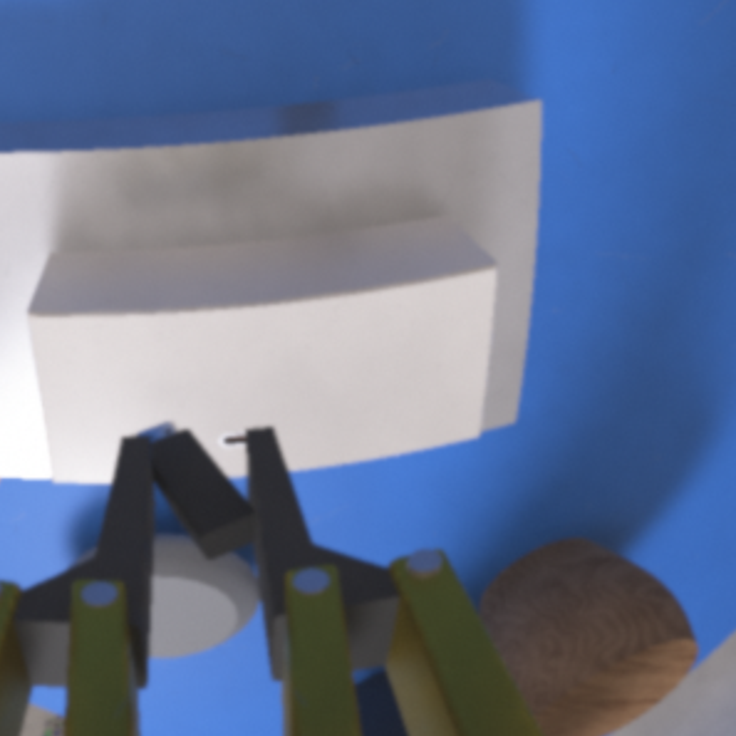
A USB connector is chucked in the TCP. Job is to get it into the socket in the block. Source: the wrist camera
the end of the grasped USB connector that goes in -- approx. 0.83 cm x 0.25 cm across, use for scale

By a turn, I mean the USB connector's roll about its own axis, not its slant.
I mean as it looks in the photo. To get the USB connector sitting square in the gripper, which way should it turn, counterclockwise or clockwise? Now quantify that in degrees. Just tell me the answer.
Clockwise, 8 degrees

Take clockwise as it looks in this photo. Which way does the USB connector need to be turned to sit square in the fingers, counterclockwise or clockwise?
Clockwise

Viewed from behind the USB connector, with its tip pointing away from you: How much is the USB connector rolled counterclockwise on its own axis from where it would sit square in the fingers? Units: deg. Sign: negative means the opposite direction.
+8

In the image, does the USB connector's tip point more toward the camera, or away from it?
Away
